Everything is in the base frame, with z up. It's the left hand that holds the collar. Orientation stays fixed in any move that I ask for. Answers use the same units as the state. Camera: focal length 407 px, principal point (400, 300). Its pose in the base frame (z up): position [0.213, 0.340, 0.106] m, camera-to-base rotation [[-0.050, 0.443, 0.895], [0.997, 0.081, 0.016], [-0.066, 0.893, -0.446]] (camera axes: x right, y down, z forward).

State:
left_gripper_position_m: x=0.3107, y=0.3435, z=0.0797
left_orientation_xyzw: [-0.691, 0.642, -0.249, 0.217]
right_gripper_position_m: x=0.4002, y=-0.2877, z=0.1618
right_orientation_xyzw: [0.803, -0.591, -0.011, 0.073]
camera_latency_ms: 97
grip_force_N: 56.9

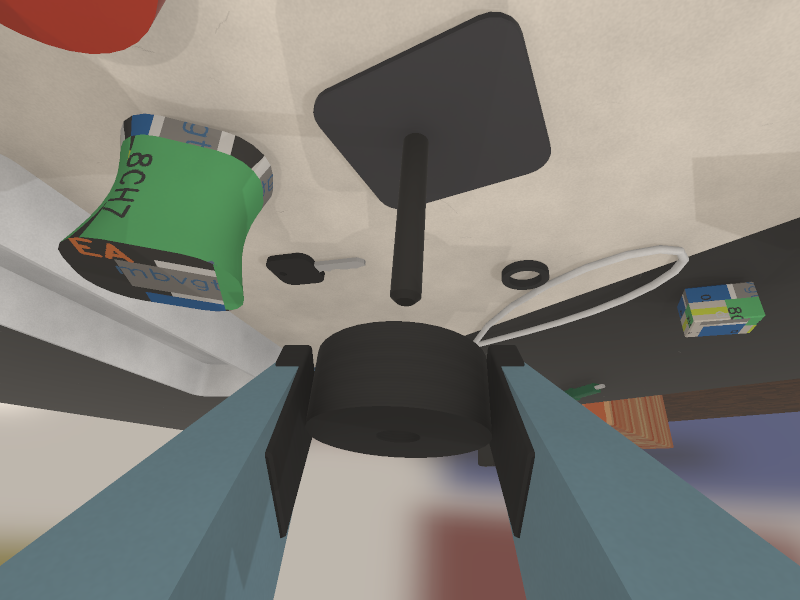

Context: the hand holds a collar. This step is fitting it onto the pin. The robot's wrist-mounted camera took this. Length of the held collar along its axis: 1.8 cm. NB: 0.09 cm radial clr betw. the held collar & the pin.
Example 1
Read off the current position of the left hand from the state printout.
x=0.3107, y=0.3435, z=0.0797

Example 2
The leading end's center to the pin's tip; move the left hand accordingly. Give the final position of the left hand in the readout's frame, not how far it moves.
x=0.3075, y=0.3432, z=0.0648

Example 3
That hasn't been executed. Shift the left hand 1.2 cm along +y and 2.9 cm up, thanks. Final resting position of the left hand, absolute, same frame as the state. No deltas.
x=0.3107, y=0.3555, z=0.1087
